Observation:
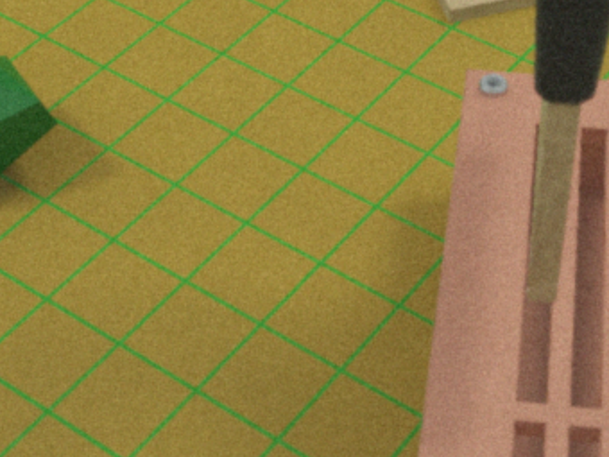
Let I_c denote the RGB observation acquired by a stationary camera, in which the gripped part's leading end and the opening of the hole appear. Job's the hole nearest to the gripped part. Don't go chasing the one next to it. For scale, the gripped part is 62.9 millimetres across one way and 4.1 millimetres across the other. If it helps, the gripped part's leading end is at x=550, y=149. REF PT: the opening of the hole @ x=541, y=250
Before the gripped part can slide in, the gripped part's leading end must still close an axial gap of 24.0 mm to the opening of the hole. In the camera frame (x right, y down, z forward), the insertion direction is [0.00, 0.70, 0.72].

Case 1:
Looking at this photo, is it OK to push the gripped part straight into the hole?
Yes. It's lined up and straight, so push it straight in.
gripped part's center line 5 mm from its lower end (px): x=553, y=127
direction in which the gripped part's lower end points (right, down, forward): [0.00, 0.69, 0.72]
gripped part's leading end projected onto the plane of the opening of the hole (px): x=539, y=250
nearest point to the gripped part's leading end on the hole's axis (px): x=552, y=149
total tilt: 1°
